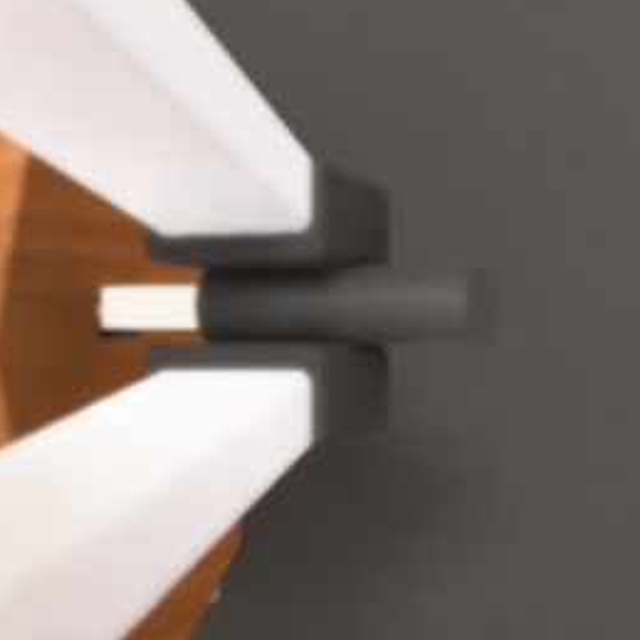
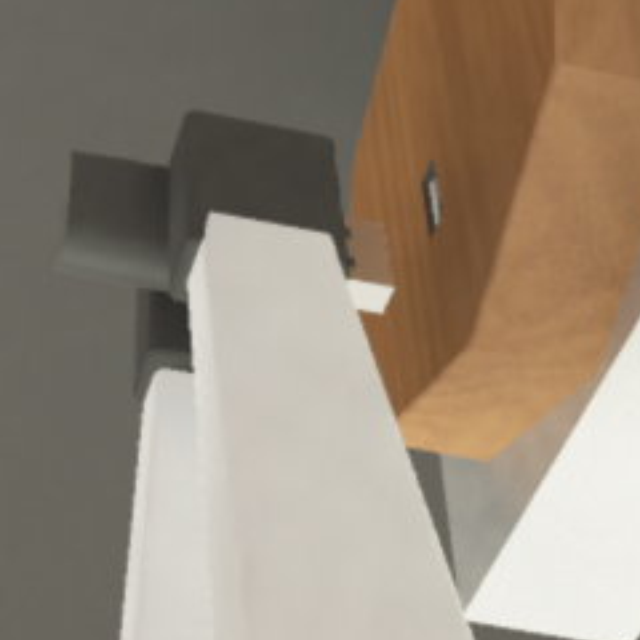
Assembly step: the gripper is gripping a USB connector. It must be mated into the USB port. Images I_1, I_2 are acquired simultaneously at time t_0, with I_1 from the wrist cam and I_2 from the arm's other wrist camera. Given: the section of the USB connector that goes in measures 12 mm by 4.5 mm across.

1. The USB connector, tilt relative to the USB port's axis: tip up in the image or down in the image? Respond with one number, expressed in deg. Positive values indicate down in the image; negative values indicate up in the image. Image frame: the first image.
-1
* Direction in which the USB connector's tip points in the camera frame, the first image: [-0.96, 0.00, 0.29]
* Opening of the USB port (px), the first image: (119, 318)

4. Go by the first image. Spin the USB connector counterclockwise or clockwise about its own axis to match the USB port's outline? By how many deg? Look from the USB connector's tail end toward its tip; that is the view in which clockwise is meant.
Counterclockwise, 1 degree
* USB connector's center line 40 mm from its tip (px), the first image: (478, 305)
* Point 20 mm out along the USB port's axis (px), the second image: (285, 168)
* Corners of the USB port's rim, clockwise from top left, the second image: (433, 155), (442, 213), (429, 241), (421, 183)
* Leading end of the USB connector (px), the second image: (383, 268)

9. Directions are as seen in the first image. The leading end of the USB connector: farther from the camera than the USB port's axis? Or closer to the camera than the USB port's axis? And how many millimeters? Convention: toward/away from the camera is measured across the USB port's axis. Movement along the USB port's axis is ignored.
Closer, 15.4 mm

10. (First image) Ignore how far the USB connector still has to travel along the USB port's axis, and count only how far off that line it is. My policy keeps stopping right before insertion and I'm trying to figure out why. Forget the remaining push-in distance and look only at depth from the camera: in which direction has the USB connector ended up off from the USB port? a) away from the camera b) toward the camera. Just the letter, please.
b
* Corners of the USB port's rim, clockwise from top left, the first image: (97, 297), (138, 299), (139, 337), (99, 338)
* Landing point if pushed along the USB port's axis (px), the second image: (440, 279)
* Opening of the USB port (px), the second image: (431, 198)
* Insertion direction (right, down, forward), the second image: [0.97, 0.19, 0.12]
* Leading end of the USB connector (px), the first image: (125, 309)

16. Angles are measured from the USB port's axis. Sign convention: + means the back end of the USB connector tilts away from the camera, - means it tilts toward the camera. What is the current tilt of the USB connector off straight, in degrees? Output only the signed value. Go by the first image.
-3

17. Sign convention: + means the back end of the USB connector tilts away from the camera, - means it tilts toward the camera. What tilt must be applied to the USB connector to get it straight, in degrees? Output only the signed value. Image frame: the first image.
+3
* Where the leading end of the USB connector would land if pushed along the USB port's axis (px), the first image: (64, 311)

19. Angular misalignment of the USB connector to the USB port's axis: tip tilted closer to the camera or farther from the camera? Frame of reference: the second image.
Farther
